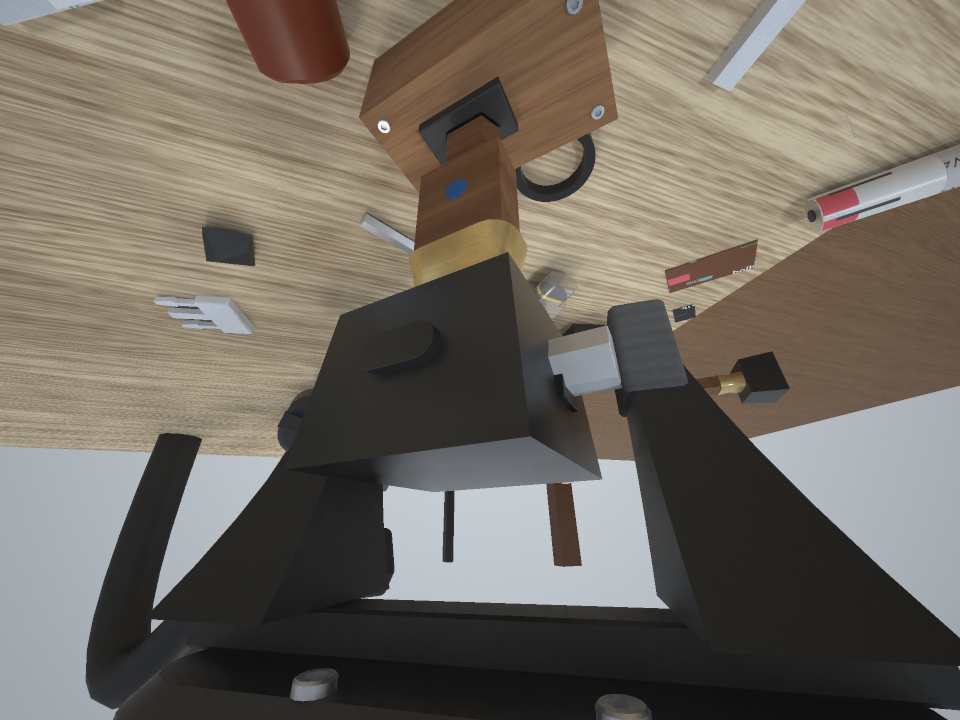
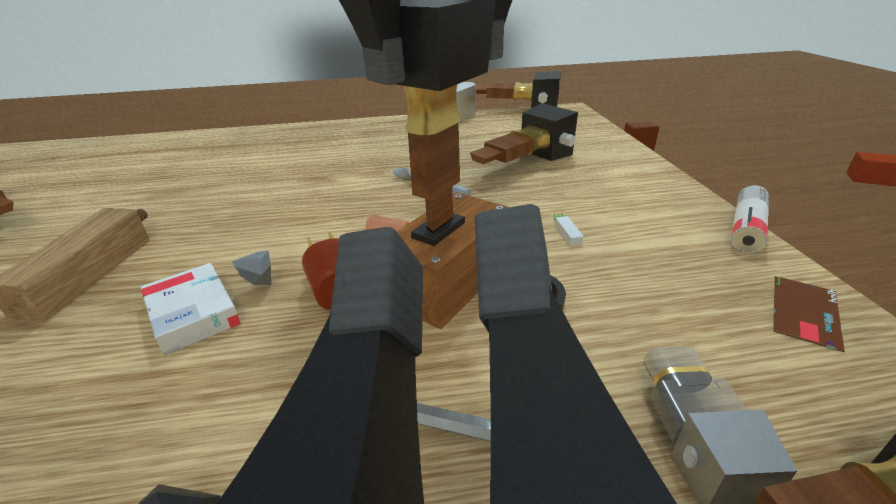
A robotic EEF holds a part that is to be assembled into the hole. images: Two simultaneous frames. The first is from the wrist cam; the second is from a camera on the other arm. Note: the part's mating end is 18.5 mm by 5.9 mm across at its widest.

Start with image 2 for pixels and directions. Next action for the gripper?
It's lined up and straight, so guide it straight in.
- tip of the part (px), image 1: (469,133)
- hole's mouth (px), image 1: (468,131)
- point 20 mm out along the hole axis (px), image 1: (468,172)
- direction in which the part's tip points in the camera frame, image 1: [-0.01, -0.88, 0.47]
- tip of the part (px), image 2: (438,222)
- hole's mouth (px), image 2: (438,223)
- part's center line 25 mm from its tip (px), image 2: (436,178)
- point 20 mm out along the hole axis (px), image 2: (436,188)
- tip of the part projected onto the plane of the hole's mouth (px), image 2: (438,223)
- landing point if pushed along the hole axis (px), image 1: (469,132)
